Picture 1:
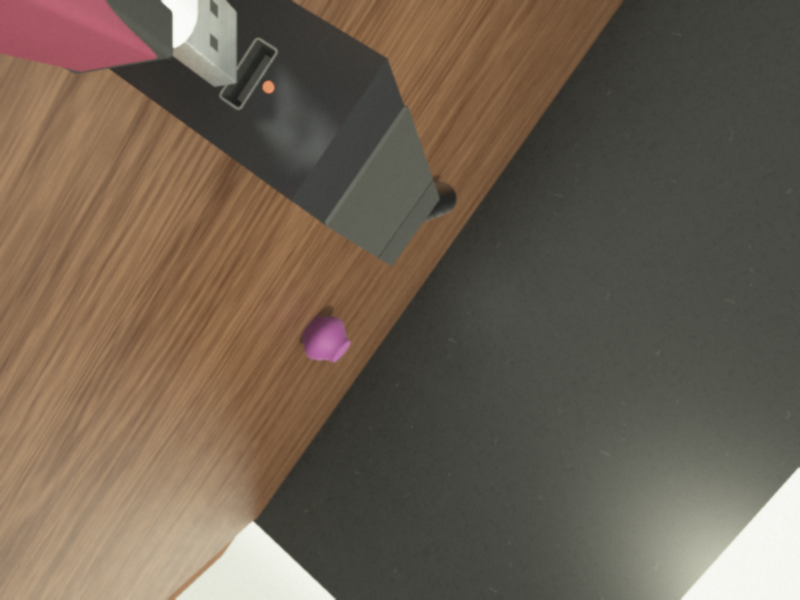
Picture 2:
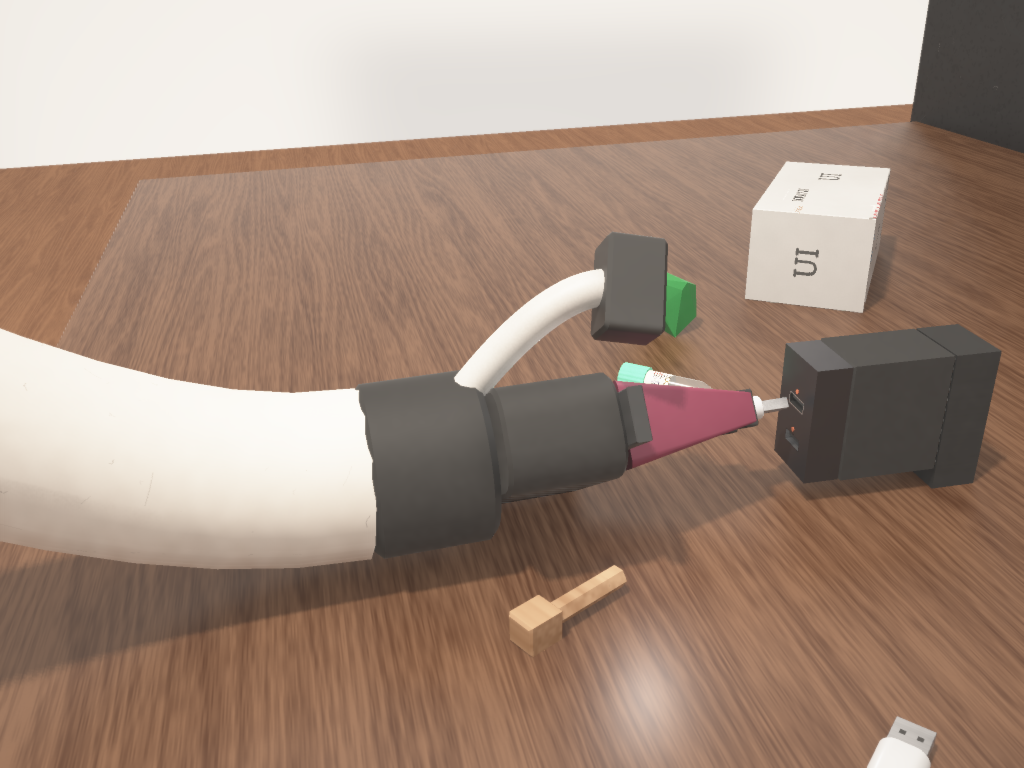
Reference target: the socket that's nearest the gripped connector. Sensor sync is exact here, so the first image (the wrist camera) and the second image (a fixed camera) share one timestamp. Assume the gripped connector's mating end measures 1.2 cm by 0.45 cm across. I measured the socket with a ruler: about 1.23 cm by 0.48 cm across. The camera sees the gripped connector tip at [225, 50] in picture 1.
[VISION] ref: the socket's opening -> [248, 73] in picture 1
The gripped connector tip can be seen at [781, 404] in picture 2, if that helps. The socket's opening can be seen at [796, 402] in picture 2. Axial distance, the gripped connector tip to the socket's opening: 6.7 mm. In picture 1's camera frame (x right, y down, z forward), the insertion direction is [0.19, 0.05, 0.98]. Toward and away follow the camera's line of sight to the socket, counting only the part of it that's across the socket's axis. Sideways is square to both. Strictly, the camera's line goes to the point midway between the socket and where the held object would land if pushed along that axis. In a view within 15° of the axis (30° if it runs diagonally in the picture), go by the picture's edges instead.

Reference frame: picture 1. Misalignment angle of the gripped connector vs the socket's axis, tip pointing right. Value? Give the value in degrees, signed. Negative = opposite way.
+4

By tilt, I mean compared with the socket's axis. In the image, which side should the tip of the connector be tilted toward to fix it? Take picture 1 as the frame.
Left

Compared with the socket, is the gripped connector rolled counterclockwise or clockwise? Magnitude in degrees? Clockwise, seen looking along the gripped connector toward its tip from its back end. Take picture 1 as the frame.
36° counterclockwise

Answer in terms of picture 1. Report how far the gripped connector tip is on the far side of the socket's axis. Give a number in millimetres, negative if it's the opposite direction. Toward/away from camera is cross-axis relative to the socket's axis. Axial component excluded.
0.0

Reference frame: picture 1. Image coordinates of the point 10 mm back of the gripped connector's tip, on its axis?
[180, 8]

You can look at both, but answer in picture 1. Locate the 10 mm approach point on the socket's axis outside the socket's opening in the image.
[213, 36]

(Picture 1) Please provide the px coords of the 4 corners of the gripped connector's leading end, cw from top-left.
[214, 16], [237, 11], [237, 84], [214, 87]

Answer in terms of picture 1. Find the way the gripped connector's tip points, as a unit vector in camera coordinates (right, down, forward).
[0.24, 0.00, 0.97]

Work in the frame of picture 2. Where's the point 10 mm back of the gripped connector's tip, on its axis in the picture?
[760, 407]

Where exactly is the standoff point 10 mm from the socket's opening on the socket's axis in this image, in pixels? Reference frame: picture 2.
[774, 405]

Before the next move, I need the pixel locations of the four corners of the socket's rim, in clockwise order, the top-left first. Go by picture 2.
[790, 391], [803, 404], [802, 414], [789, 401]

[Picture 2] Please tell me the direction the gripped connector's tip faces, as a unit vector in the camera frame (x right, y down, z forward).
[0.97, -0.14, 0.21]

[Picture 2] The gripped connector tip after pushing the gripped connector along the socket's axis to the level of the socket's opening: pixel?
[796, 402]

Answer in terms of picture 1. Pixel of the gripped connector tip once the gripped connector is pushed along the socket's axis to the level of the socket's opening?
[248, 73]
